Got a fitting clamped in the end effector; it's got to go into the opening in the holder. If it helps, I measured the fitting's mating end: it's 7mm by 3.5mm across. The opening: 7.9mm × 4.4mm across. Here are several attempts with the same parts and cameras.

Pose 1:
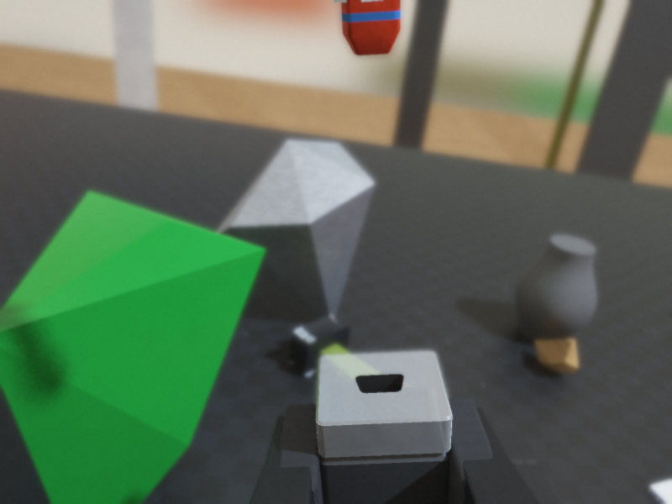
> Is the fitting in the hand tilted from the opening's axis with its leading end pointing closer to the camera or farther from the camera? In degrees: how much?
0 deg

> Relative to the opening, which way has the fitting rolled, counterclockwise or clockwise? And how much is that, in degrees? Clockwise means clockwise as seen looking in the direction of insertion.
0 deg

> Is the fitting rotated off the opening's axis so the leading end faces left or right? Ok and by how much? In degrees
0 deg
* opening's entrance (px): (380, 383)
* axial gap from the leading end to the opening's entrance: 49.8 mm

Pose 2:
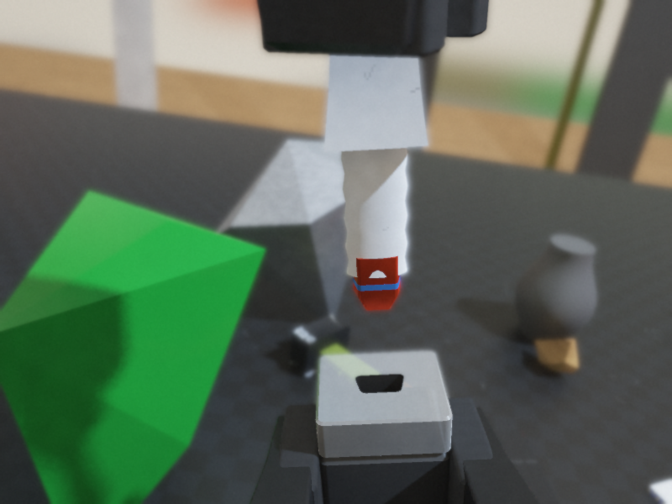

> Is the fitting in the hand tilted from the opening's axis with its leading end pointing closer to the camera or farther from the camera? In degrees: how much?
0 deg

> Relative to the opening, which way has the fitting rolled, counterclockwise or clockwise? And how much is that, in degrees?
0 deg

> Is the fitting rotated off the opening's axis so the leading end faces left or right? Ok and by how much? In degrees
0 deg
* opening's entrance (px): (380, 383)
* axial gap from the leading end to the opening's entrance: 14.6 mm

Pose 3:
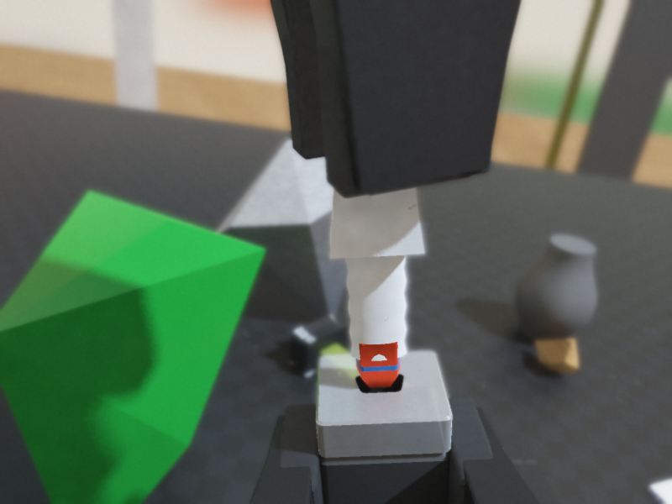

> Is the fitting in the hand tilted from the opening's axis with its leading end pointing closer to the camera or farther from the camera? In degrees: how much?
0 deg

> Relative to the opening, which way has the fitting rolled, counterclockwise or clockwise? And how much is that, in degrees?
0 deg

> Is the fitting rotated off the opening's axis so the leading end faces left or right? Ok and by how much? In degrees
0 deg
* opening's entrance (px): (380, 383)
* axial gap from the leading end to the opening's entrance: 0.2 mm

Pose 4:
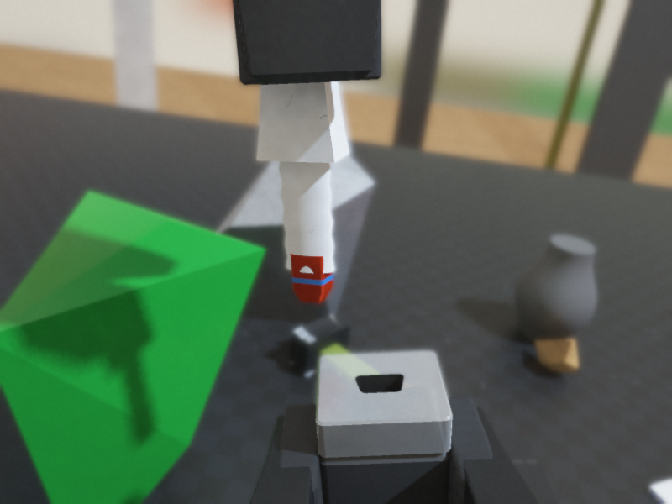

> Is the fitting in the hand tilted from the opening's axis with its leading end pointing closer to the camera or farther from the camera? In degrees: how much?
closer, 6 deg

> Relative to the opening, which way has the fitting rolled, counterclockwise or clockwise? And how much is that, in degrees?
clockwise, 17 deg

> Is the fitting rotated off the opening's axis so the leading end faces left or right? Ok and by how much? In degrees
left, 1 deg
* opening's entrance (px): (380, 383)
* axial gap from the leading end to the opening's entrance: 8.7 mm

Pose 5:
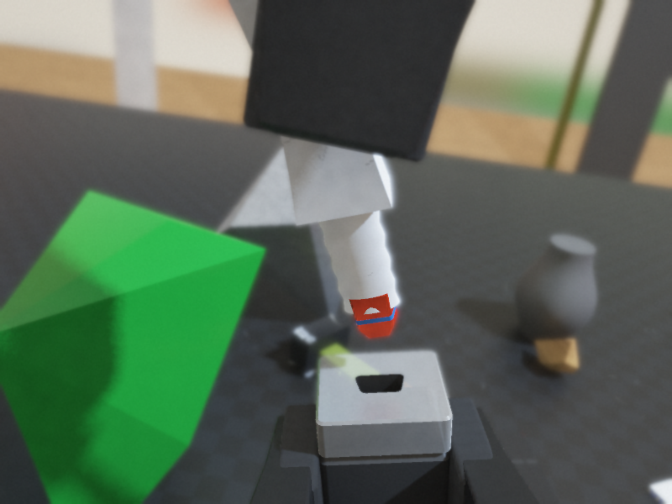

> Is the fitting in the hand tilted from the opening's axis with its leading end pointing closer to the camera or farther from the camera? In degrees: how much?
farther, 9 deg

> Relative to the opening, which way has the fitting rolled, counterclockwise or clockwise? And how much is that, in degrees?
clockwise, 3 deg

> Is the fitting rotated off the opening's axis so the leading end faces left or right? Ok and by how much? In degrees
right, 10 deg
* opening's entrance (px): (380, 383)
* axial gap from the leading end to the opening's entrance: 7.3 mm

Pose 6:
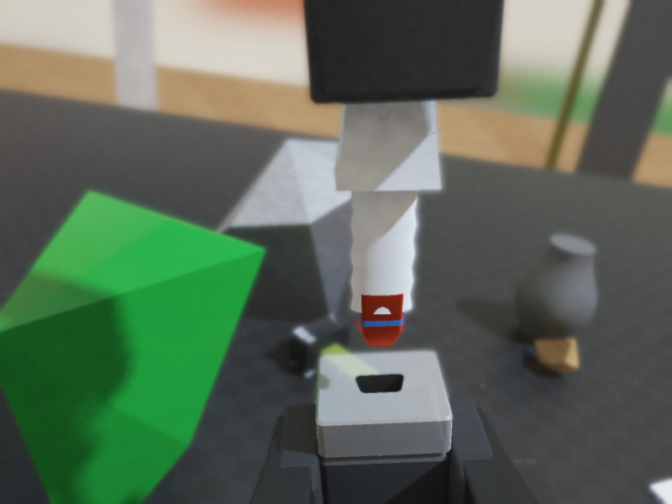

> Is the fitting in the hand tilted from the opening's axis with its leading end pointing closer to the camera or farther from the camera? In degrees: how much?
0 deg

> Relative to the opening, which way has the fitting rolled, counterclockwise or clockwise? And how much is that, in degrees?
counterclockwise, 1 deg

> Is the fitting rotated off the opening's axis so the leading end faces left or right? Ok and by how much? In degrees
left, 2 deg
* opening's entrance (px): (380, 383)
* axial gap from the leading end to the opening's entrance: 10.3 mm

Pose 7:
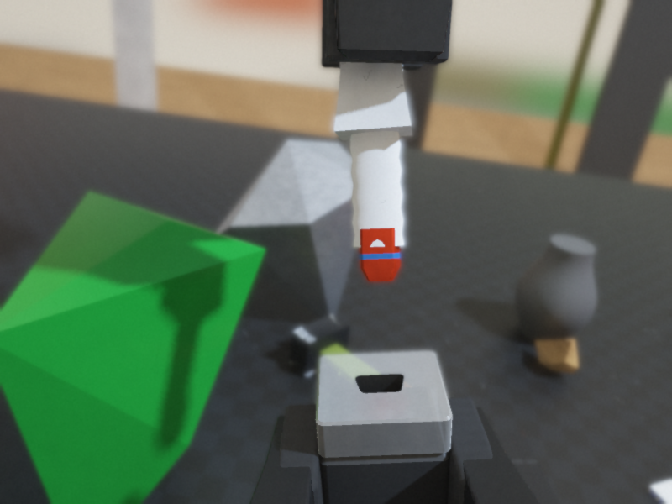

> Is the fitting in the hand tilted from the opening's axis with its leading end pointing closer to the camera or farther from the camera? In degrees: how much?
closer, 27 deg

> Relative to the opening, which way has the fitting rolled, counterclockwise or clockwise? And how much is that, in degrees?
clockwise, 8 deg

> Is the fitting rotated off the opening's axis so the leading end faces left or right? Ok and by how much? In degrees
right, 1 deg
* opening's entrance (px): (380, 383)
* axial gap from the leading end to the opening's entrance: 12.3 mm

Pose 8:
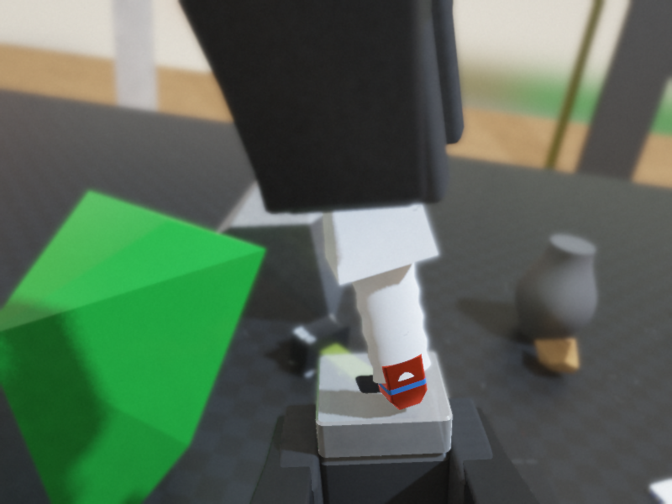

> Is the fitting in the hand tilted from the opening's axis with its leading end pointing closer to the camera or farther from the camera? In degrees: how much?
farther, 2 deg

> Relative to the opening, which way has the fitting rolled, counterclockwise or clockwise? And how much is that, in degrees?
counterclockwise, 13 deg

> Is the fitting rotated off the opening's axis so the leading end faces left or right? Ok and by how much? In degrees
right, 9 deg
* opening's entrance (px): (380, 383)
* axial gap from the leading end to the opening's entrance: 1.9 mm
